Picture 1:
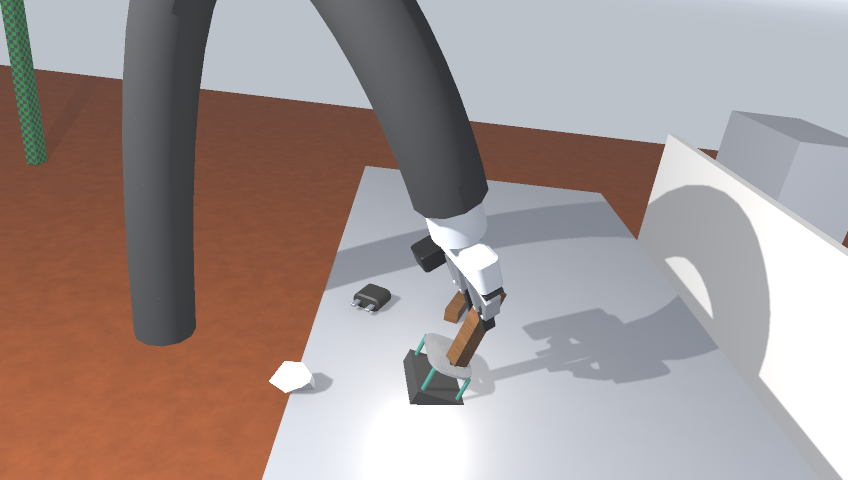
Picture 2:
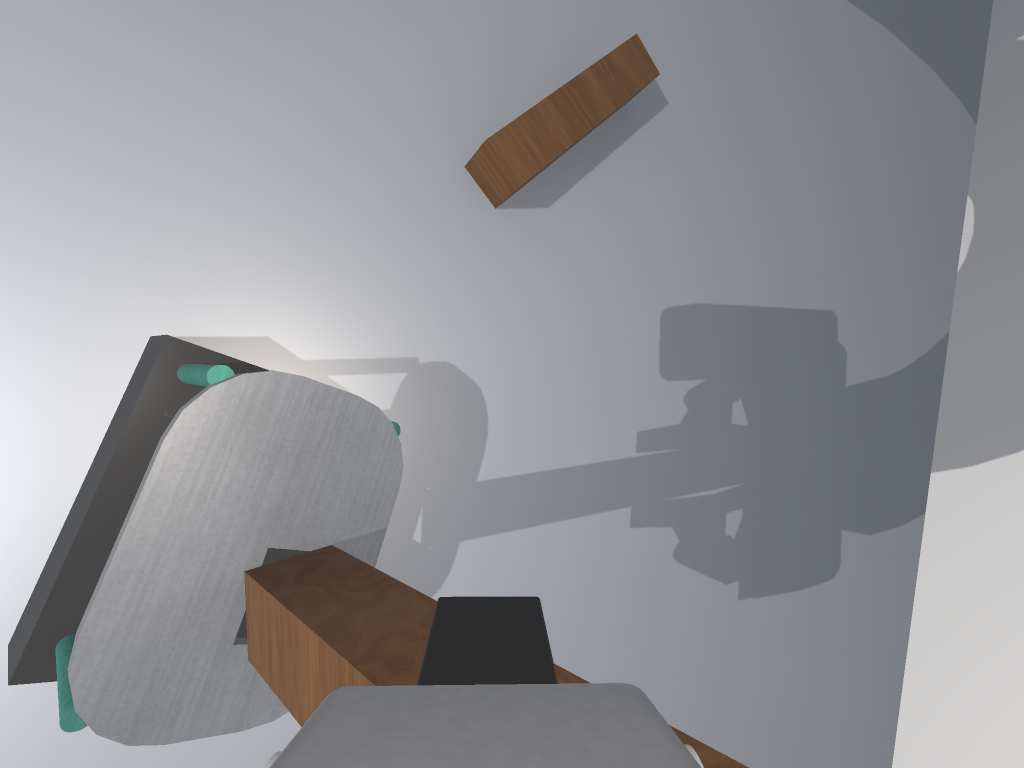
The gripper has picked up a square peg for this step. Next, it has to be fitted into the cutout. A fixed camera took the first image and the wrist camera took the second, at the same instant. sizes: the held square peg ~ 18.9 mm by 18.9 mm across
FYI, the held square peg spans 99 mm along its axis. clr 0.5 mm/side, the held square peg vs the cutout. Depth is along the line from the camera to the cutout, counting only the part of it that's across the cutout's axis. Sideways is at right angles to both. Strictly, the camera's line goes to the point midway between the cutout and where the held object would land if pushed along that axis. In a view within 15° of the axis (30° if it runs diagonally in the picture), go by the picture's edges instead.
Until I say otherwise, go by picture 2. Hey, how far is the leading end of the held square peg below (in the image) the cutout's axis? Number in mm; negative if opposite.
0.9
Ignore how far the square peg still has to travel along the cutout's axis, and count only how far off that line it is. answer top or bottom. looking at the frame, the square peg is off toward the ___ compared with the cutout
bottom
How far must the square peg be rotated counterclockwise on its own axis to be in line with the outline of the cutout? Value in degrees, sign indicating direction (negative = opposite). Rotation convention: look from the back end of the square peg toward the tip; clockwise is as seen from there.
-22
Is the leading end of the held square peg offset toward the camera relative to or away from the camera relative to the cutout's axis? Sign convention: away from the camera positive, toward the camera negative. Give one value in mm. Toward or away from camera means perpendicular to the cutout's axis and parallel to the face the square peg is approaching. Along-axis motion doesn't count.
-0.6
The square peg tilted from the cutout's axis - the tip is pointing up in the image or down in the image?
Down
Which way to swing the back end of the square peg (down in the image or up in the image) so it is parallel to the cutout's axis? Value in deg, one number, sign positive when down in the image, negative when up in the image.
2
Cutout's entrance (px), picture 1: (456, 361)
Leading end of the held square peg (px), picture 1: (456, 361)
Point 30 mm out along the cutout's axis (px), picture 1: (468, 341)
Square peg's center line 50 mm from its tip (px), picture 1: (475, 325)
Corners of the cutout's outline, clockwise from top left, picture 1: (447, 354), (462, 358), (465, 369), (450, 364)
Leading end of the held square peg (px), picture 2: (292, 598)
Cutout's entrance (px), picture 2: (296, 596)
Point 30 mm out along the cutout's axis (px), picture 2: (360, 655)
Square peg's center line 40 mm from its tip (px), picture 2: (389, 677)
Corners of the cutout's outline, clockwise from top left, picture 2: (268, 547), (349, 554), (322, 640), (232, 645)
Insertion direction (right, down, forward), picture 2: [-0.72, -0.04, 0.70]
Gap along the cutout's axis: 0.6 mm
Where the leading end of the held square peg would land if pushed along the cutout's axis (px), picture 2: (291, 597)
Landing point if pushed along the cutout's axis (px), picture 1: (455, 361)
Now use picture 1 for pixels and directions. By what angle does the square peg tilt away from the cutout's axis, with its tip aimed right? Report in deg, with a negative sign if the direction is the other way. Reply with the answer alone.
1
